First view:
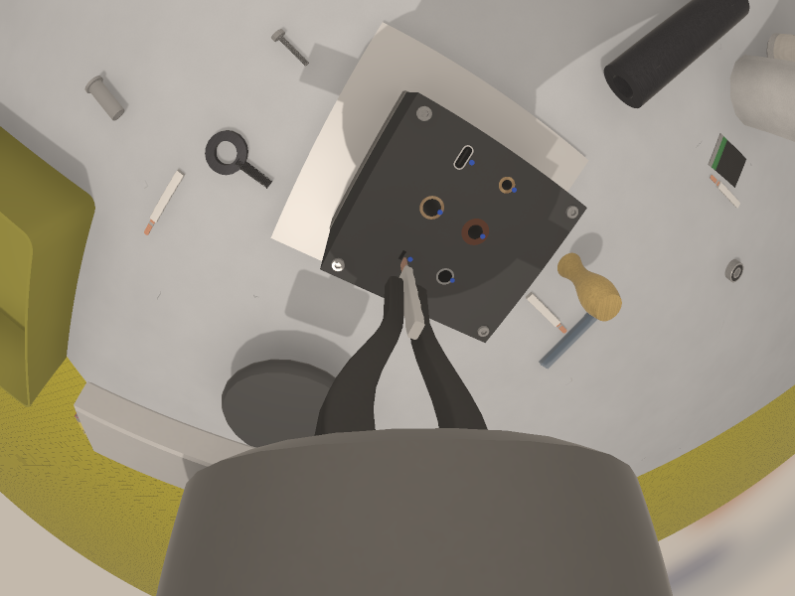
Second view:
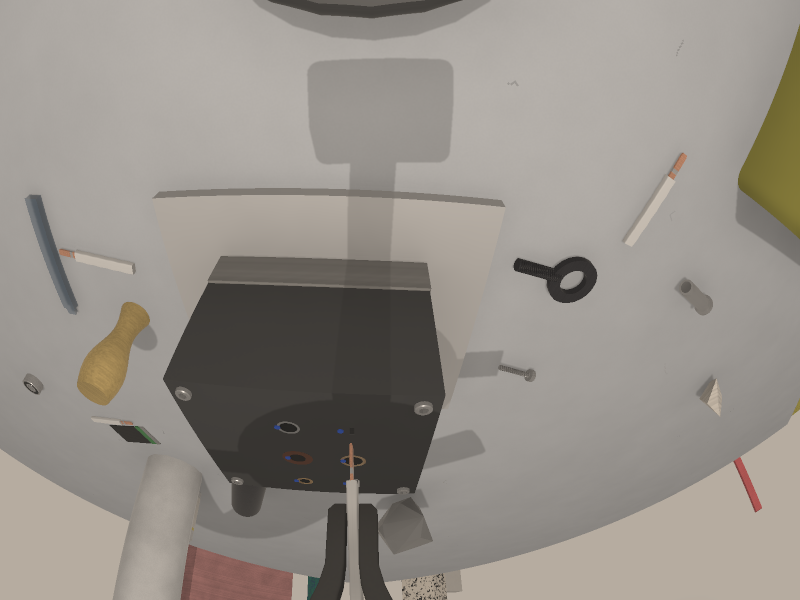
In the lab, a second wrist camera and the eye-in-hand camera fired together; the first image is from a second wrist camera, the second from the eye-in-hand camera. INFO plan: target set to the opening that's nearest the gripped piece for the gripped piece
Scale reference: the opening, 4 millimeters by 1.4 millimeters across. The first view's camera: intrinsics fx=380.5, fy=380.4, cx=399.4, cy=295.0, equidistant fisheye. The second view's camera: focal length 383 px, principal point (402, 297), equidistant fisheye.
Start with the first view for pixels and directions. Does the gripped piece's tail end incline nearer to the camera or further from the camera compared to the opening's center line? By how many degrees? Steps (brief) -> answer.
Tip at (403, 260)
30 mm back along its center line: (409, 296)
If it were straight, that would be at (410, 302)
The difference has a component of 5.8 px nearer to the camera
At about 2.74 px/mm, that's 5.8 / 2.74 = 2.1 mm
Its tail end leans asin(2.1 / 30) = 4° that way, so its tip points further from the camera
Answer: nearer, 4 degrees
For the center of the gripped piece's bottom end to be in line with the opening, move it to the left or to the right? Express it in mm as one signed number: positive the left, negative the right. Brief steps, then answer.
Tip at (403, 260), opening at (402, 255)
Gap along the axis ≈ 4.8 mm
Pushed straight in, it lands at (402, 255)
Its miss has a component of 0.1 px to the left
Scale that way ≈ 2.55 px/mm
Offset = 0.1 / 2.55 = 0.0 mm
Answer: 0.0
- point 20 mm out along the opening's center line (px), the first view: (406, 279)
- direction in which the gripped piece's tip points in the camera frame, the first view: [-0.06, -0.45, 0.89]
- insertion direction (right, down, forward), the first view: [-0.07, -0.51, 0.86]
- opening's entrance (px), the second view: (351, 431)
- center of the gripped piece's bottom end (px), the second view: (351, 444)
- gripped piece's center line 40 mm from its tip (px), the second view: (355, 574)
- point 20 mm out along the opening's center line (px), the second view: (349, 489)
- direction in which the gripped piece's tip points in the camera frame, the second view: [-0.08, -0.69, 0.72]
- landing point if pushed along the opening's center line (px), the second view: (351, 431)
